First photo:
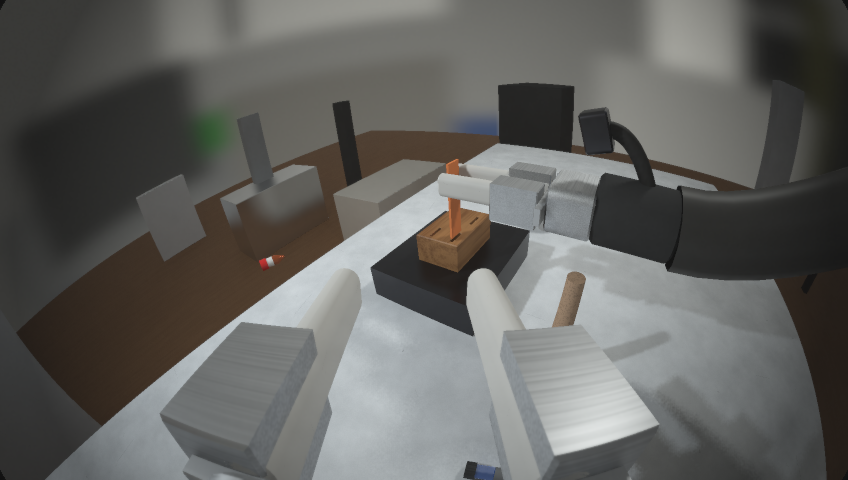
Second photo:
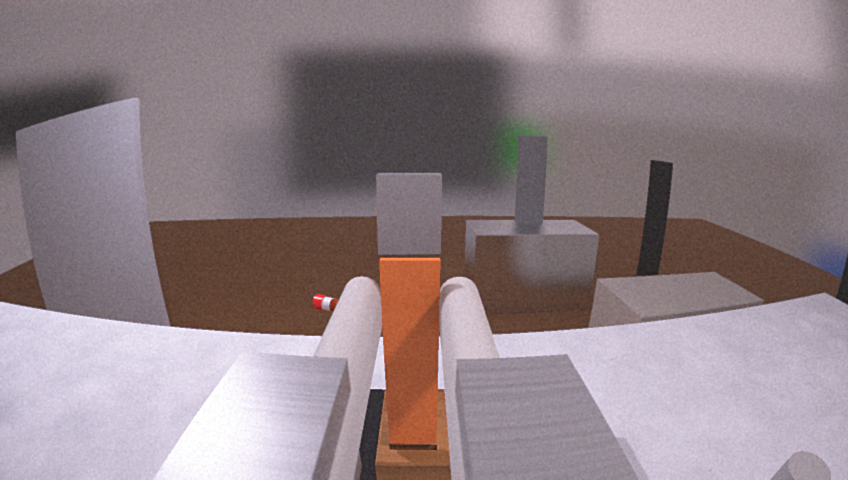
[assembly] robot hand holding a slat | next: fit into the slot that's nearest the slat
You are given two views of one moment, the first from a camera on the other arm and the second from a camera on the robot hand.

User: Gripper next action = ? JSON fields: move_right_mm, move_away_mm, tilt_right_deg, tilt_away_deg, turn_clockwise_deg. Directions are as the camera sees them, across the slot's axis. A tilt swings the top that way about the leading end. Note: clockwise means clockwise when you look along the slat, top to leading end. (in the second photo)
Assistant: {"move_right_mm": 0.0, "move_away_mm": 0.0, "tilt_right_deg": 0, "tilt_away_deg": 0, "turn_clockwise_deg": 0}
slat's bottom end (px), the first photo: [455, 234]
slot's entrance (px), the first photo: [456, 237]
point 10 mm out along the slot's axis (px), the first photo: [455, 229]
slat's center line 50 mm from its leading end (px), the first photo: [454, 193]
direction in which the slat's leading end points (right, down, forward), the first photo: [0.09, 0.85, 0.52]
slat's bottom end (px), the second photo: [412, 441]
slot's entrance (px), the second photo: [413, 446]
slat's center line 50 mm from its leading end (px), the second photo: [411, 348]
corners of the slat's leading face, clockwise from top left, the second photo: [389, 439], [436, 439], [436, 443], [389, 443]
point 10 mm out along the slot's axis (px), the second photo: [412, 431]
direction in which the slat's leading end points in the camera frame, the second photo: [0.00, 0.96, 0.28]
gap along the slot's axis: 4 mm
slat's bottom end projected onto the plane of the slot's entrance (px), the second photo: [413, 446]
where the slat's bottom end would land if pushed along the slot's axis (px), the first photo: [456, 237]
